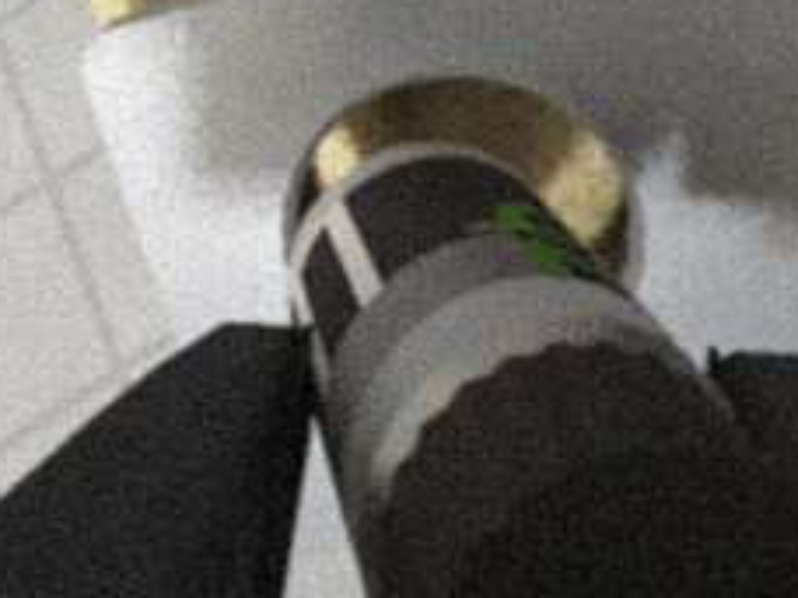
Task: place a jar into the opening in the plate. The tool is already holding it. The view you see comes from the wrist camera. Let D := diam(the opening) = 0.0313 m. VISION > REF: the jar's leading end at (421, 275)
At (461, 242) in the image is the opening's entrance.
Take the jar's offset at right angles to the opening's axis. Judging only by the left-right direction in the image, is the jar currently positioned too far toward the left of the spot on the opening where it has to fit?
Yes

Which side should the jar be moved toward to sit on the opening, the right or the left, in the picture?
right

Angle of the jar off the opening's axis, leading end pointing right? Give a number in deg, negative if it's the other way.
-14

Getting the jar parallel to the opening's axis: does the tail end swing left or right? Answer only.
left

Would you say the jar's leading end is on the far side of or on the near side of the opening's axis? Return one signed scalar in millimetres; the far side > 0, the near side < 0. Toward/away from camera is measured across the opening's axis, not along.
0.0

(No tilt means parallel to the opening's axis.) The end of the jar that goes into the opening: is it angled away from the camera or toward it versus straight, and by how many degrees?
Away from the camera, 11°

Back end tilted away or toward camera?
toward

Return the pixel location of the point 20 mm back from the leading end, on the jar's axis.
(479, 377)

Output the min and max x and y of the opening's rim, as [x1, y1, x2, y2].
[293, 83, 632, 394]

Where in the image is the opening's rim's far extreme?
(455, 394)

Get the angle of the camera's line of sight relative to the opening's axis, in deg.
30

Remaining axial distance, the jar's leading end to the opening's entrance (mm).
5.9 mm

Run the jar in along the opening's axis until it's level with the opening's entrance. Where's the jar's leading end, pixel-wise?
(423, 239)

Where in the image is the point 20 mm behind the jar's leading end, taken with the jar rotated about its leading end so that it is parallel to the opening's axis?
(411, 426)
